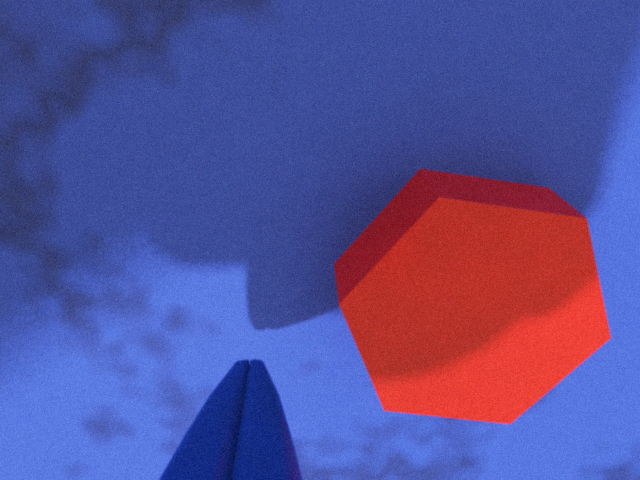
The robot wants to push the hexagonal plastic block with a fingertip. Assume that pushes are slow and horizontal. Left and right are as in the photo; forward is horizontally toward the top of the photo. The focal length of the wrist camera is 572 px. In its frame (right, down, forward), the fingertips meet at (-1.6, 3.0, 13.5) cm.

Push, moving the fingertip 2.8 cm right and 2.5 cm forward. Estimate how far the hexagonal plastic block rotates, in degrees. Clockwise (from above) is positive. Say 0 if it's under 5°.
18

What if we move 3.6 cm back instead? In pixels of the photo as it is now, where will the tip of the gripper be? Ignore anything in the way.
(257, 479)

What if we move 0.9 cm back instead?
(252, 399)

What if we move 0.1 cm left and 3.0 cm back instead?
(253, 463)
